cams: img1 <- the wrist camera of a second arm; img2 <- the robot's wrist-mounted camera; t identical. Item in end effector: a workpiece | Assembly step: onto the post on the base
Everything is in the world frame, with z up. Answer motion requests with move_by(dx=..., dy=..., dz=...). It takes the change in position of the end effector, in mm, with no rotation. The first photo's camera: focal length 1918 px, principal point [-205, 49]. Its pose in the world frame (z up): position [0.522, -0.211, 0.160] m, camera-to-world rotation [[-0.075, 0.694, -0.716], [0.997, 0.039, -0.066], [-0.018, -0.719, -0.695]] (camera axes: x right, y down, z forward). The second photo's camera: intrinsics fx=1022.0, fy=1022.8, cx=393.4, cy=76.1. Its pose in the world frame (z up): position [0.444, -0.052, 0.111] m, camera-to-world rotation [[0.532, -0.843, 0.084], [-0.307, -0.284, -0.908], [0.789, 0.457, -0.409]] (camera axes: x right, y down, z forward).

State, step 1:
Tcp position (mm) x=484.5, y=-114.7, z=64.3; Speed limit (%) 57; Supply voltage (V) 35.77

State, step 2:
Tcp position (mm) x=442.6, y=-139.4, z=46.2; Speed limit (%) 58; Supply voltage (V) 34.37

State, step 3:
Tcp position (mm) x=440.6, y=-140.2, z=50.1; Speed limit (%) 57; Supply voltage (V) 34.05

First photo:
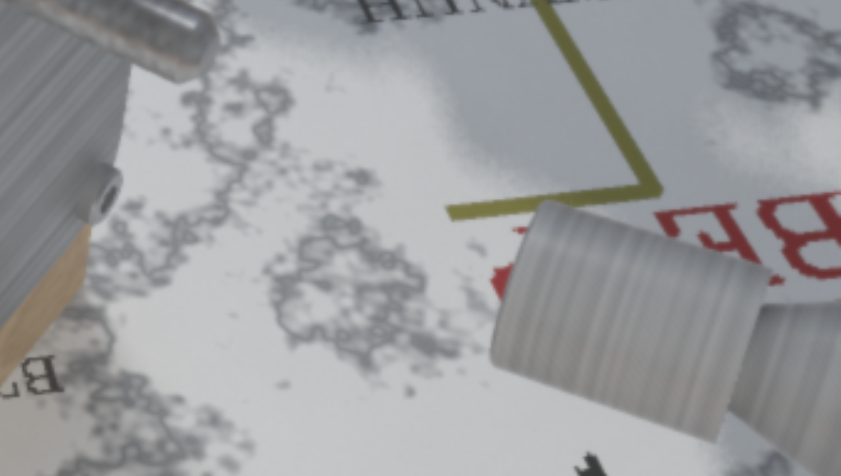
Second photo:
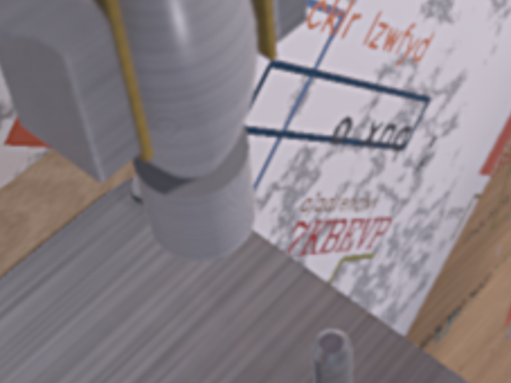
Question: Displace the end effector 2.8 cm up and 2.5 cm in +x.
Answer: move_by(dx=25.0, dy=0.0, dz=28.0)

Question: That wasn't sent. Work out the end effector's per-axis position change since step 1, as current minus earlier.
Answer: x=-43.9, y=-25.5, z=-14.2
